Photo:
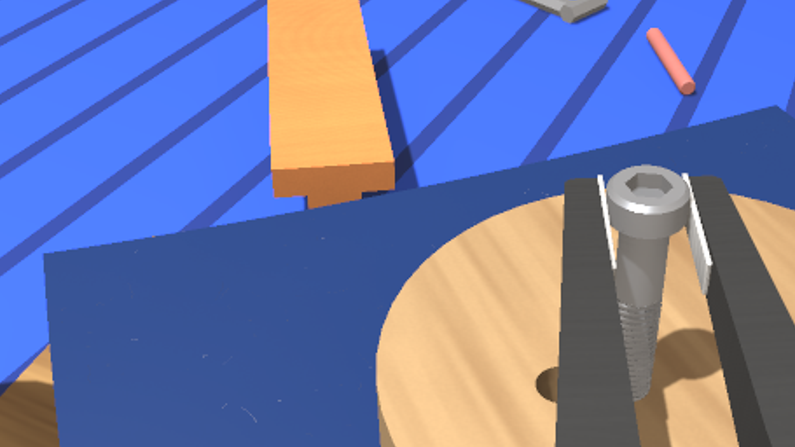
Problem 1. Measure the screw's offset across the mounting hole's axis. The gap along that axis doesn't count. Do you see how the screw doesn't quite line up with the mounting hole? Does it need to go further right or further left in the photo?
It needs to go further left.
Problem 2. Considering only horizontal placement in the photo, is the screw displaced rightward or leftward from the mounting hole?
It's displaced rightward.
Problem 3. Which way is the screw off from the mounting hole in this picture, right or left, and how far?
Right, 10.9 mm
